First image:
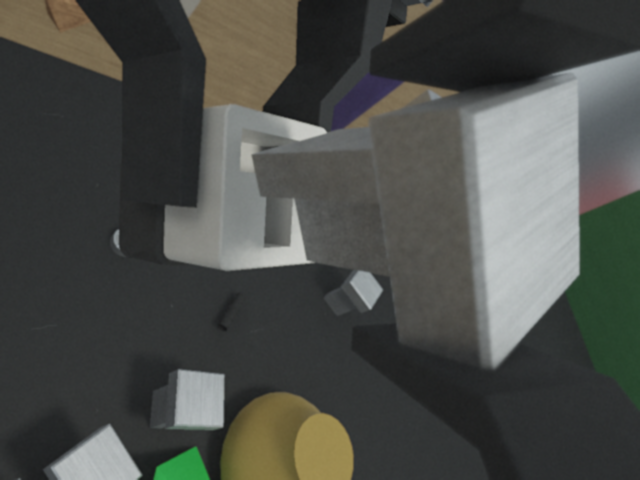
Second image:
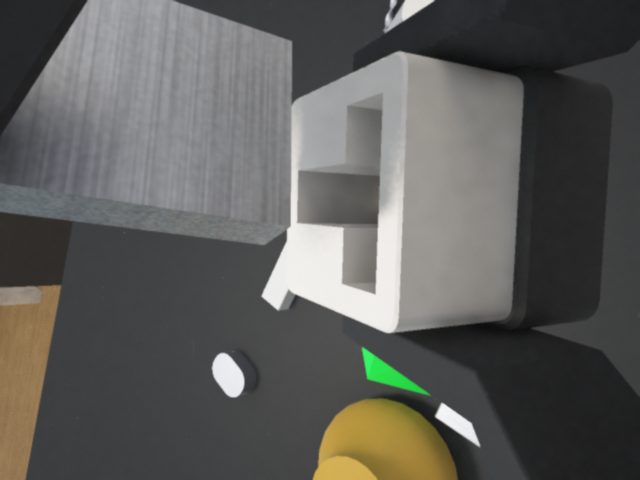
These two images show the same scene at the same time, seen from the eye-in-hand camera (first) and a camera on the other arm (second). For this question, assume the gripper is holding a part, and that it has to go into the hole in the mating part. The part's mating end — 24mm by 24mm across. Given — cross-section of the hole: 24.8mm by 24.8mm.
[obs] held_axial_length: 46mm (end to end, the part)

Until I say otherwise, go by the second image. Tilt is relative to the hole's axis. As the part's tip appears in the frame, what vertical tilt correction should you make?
Tip tilted up

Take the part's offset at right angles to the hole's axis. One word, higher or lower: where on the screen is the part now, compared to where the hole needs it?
higher

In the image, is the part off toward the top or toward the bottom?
Top

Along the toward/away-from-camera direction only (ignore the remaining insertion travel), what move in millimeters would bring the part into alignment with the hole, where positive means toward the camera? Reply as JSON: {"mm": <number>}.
{"mm": 1}

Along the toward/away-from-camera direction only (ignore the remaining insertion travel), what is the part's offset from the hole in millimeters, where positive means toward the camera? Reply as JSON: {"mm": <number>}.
{"mm": -1}
